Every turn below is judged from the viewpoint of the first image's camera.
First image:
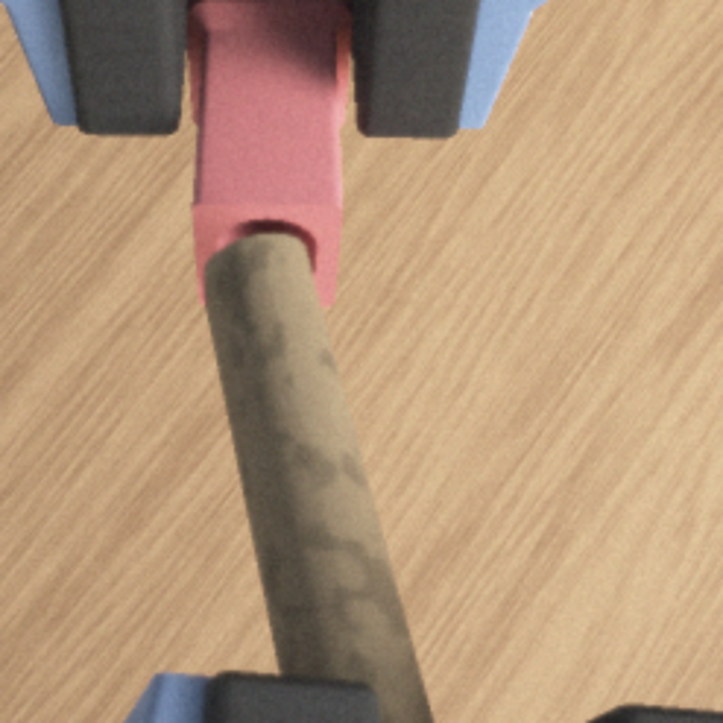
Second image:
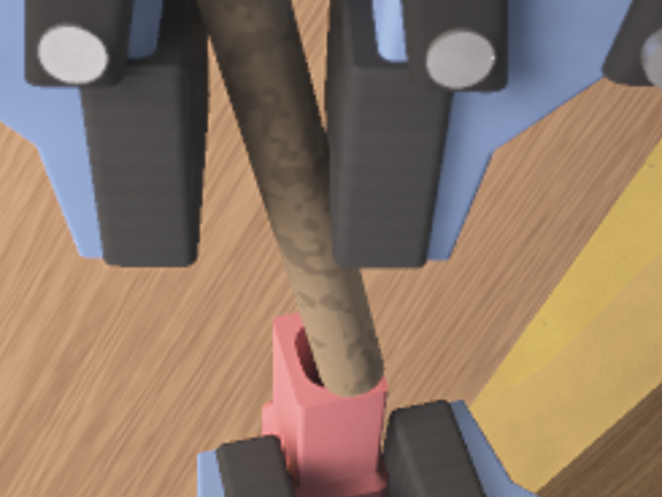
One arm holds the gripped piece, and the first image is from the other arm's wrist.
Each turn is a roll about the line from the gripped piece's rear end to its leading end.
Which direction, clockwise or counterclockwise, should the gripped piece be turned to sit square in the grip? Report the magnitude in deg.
Clockwise, 11 degrees
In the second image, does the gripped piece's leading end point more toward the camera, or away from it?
Away
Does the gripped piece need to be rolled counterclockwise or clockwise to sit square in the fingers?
Clockwise
